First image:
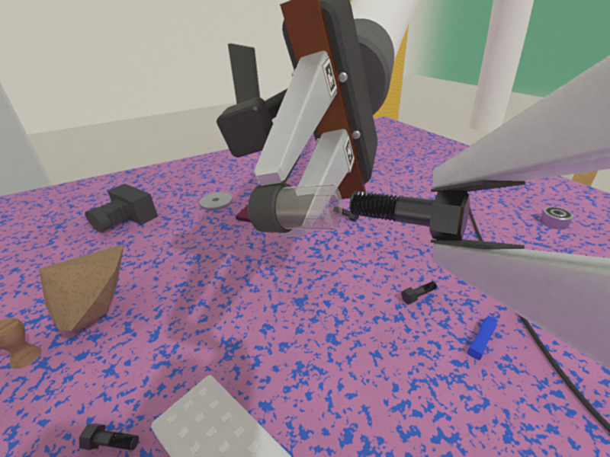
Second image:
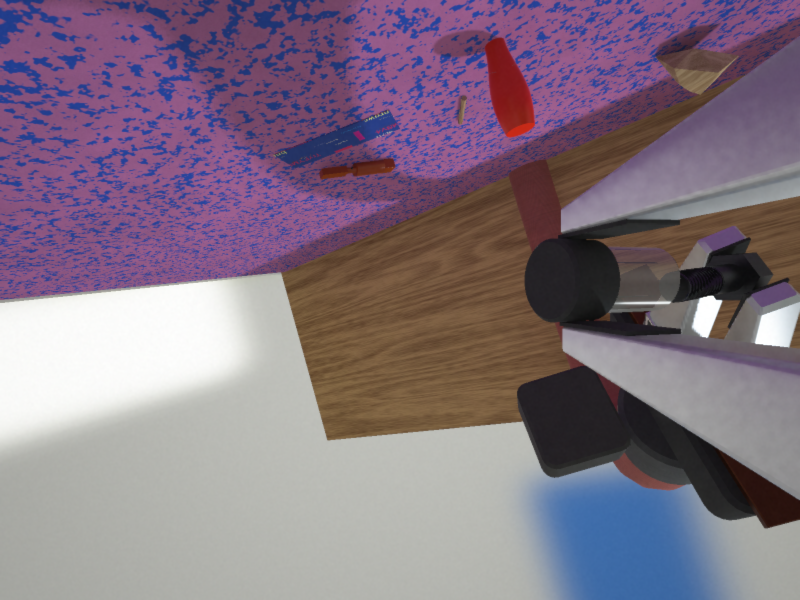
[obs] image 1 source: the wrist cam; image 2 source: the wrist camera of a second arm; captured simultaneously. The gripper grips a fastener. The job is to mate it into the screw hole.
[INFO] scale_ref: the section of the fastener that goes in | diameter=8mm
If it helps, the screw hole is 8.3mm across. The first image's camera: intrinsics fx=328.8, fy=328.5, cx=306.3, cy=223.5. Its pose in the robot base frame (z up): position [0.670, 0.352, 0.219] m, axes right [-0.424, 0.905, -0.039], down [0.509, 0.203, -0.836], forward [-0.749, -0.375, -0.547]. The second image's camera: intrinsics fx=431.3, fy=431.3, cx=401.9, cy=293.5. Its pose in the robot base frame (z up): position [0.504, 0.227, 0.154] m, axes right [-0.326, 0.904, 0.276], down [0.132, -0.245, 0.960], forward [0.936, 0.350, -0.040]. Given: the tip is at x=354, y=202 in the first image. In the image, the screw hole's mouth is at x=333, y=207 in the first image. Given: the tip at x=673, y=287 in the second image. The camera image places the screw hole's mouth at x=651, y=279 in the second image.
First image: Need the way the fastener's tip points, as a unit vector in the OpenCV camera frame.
[-0.84, -0.16, 0.52]
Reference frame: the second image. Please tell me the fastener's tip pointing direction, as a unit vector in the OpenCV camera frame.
[-0.89, 0.11, -0.45]
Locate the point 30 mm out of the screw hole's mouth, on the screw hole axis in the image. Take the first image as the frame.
x=427, y=205
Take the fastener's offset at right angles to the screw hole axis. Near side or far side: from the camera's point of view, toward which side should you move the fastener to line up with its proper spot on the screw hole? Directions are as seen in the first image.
Far side
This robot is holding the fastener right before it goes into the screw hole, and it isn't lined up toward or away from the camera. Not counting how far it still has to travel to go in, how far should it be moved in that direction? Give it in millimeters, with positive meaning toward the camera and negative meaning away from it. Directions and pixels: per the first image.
-1.8 mm
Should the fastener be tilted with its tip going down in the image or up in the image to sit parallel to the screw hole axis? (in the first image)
down
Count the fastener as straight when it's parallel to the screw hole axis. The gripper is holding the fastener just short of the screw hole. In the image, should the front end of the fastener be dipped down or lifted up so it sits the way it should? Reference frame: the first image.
down
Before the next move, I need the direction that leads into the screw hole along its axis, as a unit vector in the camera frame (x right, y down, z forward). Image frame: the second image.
[-0.94, 0.02, -0.33]
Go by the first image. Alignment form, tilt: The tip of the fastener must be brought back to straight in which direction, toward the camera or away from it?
The tip must be brought back 3° toward the camera.
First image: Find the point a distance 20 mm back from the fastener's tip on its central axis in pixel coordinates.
x=417, y=211
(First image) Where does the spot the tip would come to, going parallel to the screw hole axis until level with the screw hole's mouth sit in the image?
x=331, y=203
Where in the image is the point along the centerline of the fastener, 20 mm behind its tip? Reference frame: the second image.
x=718, y=279
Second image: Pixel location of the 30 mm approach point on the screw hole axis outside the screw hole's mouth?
x=737, y=277
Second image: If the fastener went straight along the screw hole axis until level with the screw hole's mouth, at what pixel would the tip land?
x=649, y=287
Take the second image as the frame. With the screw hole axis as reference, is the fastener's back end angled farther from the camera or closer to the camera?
farther
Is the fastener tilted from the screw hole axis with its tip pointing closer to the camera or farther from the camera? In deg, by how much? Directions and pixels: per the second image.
7 deg closer
